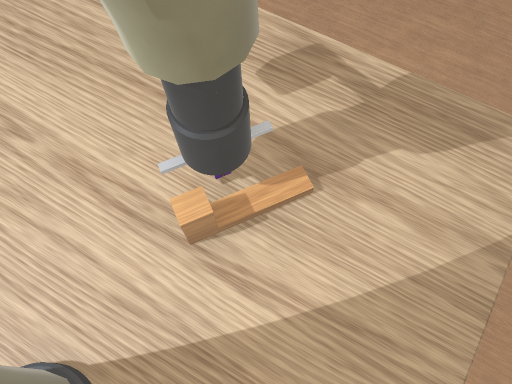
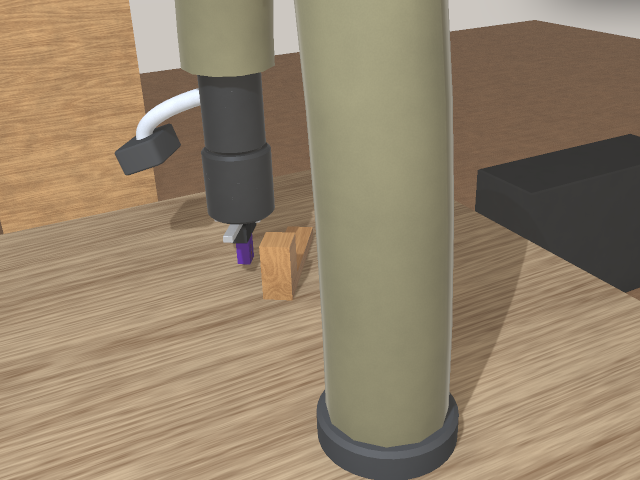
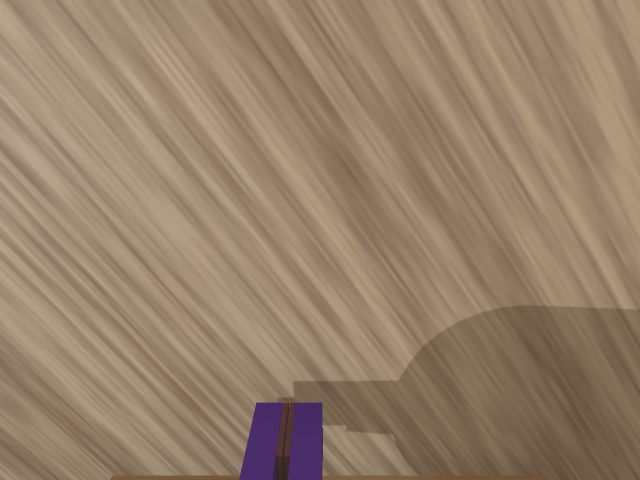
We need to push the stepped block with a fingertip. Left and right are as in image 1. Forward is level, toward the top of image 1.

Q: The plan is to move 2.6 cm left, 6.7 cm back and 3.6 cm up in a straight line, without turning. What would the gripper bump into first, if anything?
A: The stepped block
